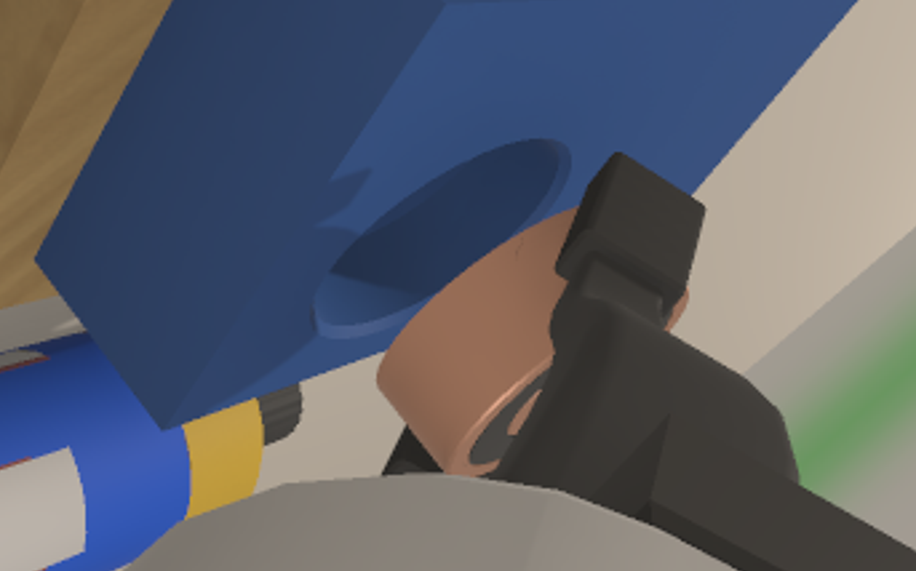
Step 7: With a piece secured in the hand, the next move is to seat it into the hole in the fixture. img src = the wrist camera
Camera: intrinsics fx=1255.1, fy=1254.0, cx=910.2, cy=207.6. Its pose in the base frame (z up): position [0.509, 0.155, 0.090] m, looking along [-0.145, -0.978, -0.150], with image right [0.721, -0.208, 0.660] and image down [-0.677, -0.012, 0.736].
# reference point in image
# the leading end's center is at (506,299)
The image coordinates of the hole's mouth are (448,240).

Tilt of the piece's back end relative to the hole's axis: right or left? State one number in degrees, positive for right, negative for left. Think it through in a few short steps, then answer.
Leading end at (506,299)
10 mm back along its center line: (562,367)
If it were straight, that would be at (562,367)
The difference has a component of 0.0 px right
At about 9.5 px/mm, that's 0.0 / 9.5 = 0.0 mm
Its back end leans asin(0.0 / 10) = 0° that way
Answer: 0
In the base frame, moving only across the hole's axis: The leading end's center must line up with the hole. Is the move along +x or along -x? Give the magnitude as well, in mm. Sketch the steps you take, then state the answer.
Move right ≈ -0.8 mm, along [0.90, -0.43, 0.00]
Move farther from the camera ≈ 5.5 mm, along [-0.43, -0.90, 0.00]
x: -0.8 × 0.9 + 5.5 × -0.43 = -3.1 mm
Answer: 3.1 mm -x
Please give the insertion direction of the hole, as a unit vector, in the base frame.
[0.00, 0.00, -1.00]
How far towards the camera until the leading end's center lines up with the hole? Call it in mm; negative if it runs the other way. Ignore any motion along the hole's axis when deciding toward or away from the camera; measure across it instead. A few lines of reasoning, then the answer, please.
Leading end at (506,299), hole at (448,240)
Gap along the axis ≈ 11.6 mm
Pushed straight in, it lands at (443,222)
Its miss has a component of 17.7 px closer to the camera
Scale that way ≈ 3.19 px/mm
Offset = 17.7 / 3.19 = 5.5 mm
Answer: -5.5
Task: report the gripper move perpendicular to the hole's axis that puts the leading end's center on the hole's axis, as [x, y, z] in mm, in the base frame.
[-3.1, -4.7, 0.0]
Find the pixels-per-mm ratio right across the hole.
9.0
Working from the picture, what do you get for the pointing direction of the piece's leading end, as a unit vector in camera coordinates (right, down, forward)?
[-0.66, -0.74, 0.15]
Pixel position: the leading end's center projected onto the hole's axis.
(509,314)
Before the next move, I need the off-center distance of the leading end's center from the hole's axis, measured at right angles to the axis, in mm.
5.6
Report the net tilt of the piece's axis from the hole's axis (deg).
0
